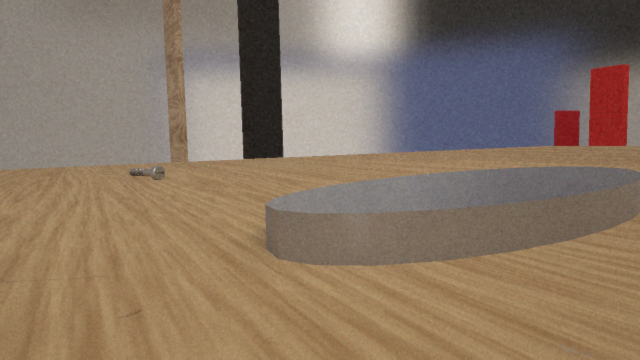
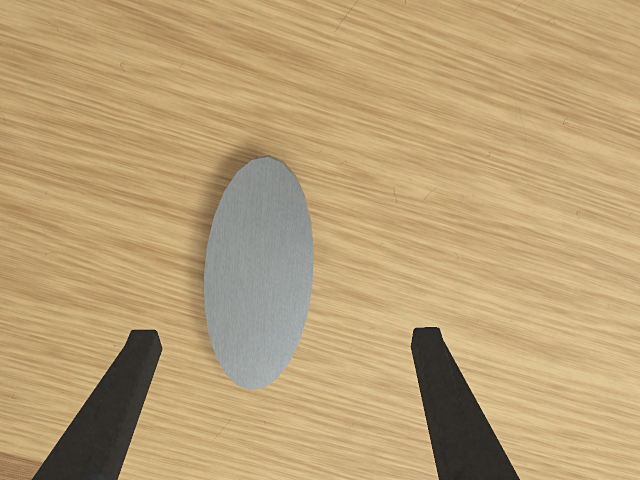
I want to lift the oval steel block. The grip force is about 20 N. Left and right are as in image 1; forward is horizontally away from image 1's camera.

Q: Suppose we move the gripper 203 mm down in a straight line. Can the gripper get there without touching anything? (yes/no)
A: no
